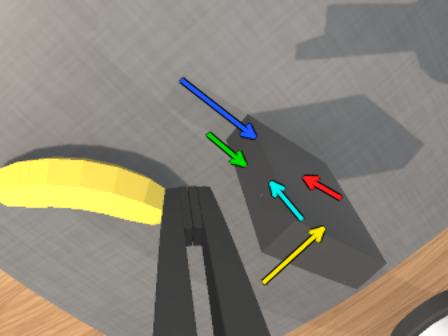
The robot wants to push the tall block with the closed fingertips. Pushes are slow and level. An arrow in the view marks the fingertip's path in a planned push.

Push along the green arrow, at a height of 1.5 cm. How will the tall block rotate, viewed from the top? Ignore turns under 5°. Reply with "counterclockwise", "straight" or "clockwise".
counterclockwise
